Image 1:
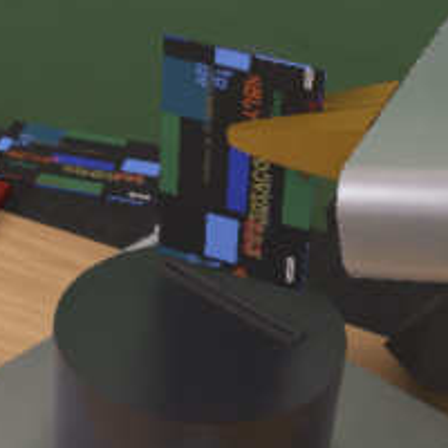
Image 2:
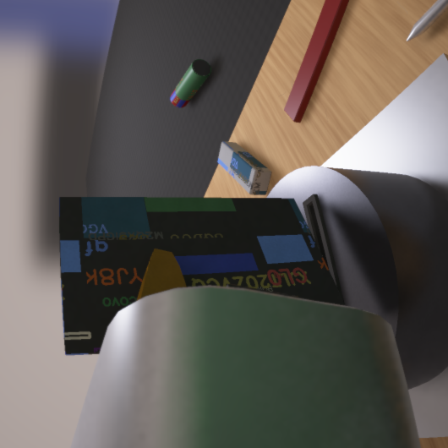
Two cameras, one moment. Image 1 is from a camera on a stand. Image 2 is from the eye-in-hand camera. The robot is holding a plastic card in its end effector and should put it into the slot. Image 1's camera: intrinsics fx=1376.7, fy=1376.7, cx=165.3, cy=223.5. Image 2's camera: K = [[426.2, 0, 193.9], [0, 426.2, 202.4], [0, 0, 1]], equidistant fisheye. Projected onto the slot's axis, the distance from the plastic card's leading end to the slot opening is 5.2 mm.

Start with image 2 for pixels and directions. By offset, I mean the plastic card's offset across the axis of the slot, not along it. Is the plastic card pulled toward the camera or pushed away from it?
pulled

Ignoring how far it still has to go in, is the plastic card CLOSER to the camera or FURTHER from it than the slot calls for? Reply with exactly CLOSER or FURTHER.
CLOSER
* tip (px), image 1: [229, 271]
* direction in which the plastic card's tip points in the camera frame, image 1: [-0.03, 0.81, 0.58]
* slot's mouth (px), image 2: [326, 274]
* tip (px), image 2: [321, 255]
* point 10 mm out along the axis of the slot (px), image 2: [304, 276]

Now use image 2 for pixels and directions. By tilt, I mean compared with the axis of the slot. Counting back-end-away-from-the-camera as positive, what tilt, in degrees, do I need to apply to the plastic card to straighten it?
-3 degrees

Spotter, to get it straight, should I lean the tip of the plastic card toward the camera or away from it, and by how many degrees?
Away from the camera, 3°

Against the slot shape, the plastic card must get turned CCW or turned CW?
CW

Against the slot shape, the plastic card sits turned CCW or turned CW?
CCW
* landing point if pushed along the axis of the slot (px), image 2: [332, 254]
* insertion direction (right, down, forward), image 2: [0.93, 0.02, 0.36]
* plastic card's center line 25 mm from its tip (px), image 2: [257, 259]
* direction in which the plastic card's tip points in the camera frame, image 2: [0.95, 0.00, 0.32]

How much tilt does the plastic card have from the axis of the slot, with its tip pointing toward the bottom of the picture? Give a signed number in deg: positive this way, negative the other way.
-1
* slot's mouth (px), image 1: [229, 297]
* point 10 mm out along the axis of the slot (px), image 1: [232, 274]
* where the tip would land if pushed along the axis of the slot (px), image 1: [227, 283]

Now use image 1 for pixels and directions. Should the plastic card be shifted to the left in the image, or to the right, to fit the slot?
It should be shifted to the right.

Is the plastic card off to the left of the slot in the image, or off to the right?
It's off to the left.

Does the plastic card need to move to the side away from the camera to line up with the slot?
No

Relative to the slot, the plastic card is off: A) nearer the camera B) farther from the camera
B

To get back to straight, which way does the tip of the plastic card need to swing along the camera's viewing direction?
Toward the camera

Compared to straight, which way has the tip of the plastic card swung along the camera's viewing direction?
Away from the camera
